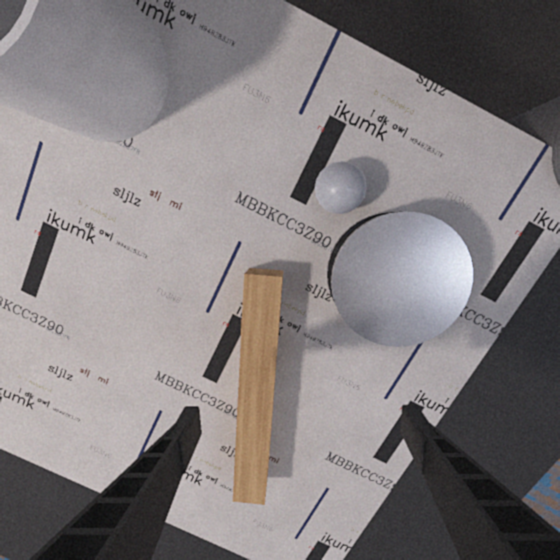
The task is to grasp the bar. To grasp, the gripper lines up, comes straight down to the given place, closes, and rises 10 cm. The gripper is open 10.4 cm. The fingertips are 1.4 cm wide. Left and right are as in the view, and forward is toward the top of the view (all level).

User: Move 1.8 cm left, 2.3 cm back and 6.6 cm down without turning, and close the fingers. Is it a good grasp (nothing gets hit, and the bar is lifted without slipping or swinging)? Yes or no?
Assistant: Yes

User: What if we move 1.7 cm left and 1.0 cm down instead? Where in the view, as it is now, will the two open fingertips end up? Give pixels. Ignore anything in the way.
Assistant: (176, 407) and (362, 406)

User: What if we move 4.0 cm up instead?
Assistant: (171, 483) and (435, 485)
